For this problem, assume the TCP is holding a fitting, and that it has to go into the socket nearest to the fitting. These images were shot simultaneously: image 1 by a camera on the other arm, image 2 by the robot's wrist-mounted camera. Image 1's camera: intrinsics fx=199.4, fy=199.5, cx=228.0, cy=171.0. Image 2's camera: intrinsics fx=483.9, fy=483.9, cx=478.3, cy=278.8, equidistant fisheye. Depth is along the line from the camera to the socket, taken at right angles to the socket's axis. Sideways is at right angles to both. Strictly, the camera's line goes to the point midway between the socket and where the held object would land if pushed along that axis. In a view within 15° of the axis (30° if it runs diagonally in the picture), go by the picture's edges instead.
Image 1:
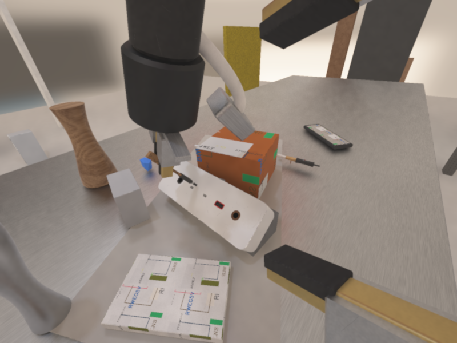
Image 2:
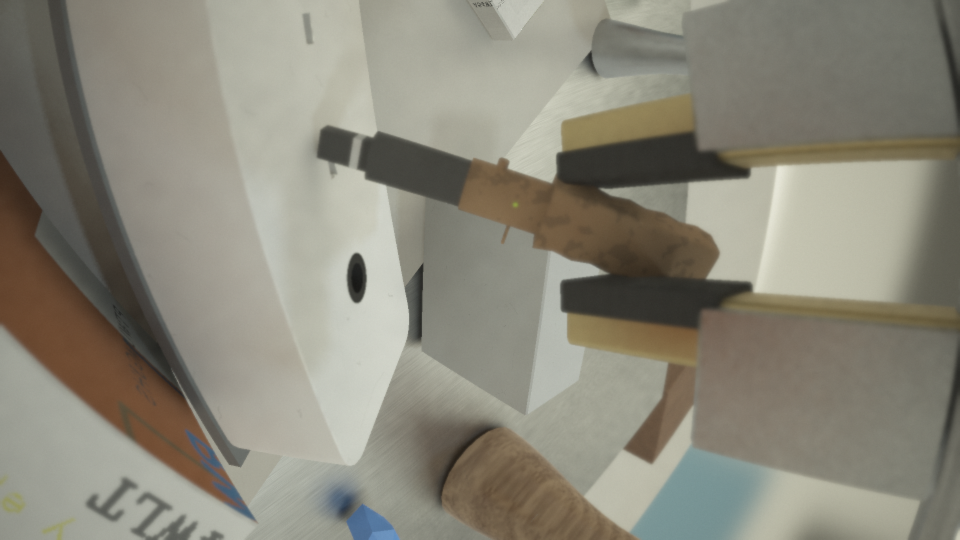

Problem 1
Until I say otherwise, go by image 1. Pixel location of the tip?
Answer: [196, 185]
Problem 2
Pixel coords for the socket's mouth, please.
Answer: [191, 187]
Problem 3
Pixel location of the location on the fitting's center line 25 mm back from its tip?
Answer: [182, 176]
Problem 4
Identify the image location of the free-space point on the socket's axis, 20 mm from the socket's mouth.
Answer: [183, 182]
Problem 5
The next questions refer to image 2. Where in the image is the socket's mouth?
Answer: [331, 162]
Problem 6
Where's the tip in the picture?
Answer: [321, 141]
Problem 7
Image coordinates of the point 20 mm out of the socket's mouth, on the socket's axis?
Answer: [424, 155]
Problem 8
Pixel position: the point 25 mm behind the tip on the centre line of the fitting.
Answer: [445, 177]
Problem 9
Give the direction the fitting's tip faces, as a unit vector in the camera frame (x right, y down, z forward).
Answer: [-0.95, -0.31, -0.03]
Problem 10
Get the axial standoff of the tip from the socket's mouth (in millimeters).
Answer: 2
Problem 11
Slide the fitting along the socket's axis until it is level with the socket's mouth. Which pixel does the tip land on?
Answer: [313, 142]
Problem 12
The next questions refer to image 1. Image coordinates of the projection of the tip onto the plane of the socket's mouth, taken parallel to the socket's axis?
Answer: [196, 185]
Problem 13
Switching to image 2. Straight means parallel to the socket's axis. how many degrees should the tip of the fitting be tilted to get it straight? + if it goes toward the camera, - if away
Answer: -5°
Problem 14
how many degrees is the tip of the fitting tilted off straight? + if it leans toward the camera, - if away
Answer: +5°
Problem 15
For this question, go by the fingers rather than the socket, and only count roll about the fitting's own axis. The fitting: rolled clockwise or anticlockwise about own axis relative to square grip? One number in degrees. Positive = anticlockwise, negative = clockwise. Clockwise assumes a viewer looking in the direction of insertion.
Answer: 30
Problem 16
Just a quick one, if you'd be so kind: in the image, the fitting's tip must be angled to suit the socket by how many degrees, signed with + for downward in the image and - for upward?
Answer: +20°
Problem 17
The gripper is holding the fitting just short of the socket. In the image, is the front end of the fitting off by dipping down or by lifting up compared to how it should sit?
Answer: up
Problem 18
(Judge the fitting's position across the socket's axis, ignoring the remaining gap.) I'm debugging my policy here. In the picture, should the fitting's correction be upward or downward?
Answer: Downward
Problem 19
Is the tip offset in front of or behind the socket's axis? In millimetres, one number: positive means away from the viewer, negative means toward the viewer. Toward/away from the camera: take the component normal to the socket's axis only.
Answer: -7
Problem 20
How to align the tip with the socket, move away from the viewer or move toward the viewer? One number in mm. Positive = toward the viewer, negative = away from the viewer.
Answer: -7
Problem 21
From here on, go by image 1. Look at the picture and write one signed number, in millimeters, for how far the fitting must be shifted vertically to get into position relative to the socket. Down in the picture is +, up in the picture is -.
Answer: +6 mm
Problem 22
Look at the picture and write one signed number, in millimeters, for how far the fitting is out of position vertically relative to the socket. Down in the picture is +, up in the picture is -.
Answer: -6 mm
